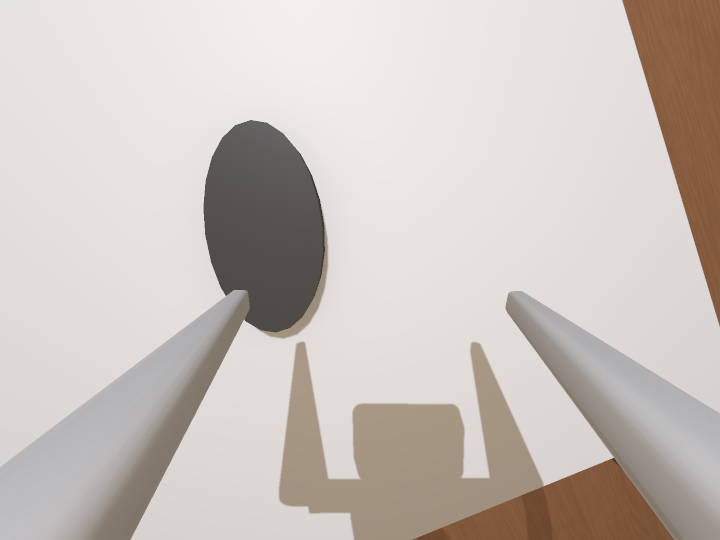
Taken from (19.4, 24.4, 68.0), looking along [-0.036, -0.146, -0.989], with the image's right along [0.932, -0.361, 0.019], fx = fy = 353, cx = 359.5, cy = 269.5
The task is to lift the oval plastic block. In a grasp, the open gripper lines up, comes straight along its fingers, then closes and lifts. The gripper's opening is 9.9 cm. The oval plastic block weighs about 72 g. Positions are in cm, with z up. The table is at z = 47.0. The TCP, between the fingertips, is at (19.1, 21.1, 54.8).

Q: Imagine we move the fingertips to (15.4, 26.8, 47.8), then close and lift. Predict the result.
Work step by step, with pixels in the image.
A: Open fingertips: (182, 201) and (359, 203)
Their height above the table: 0.8 cm
Way in: clear.
The fingers overlap it by 0.8 cm from their tips.
Width at the pads: 6.2 cm
Once gripped, the pads press on it about 5° from head-on.
Weight: about 72 g
Center of mass: (266, 230)
The pads can hold that.
Answer: It's held firmly, and lifts cleanly.

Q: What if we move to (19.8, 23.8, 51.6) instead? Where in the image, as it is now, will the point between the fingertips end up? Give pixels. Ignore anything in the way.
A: (365, 226)

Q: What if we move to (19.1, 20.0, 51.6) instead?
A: (382, 305)

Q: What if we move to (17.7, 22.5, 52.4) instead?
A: (333, 271)

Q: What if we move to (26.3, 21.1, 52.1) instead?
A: (521, 230)
